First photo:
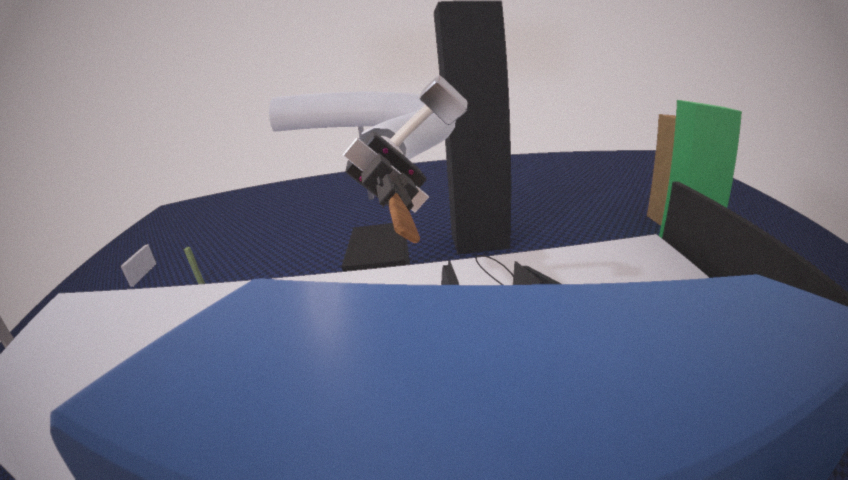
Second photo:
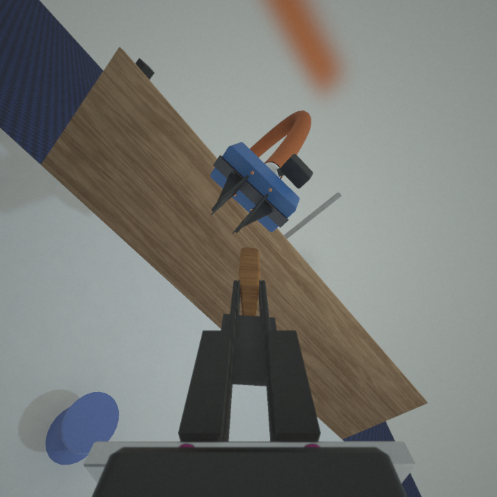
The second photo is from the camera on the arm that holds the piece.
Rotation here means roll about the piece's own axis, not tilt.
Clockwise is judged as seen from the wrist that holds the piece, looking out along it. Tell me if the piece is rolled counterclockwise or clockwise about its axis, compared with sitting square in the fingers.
Clockwise
